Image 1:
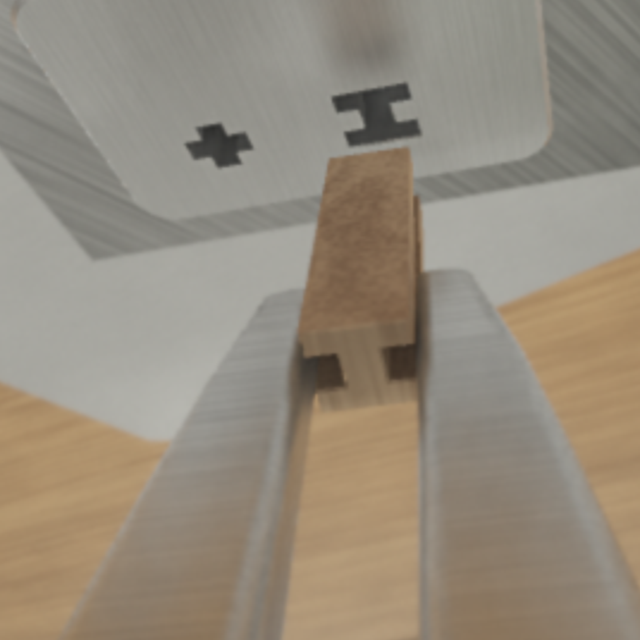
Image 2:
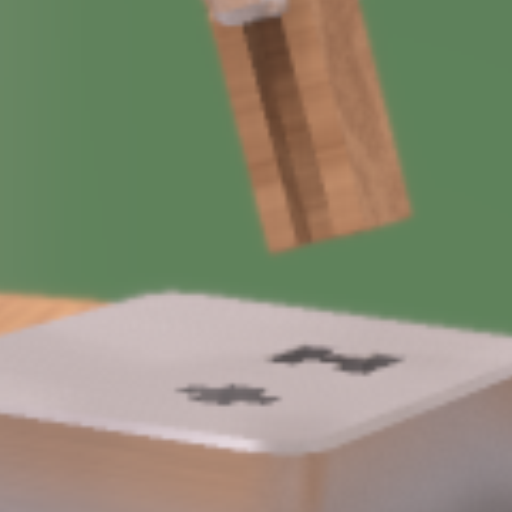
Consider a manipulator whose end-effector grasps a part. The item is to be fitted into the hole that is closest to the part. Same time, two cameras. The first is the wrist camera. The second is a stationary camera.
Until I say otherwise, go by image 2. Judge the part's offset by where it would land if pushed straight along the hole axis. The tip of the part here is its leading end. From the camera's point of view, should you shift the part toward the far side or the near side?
The far side
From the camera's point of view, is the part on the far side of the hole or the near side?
The near side
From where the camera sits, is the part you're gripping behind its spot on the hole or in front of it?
In front
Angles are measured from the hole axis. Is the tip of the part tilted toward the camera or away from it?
toward
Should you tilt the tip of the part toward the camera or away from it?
away
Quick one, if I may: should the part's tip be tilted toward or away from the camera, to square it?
Away
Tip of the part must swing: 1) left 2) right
1
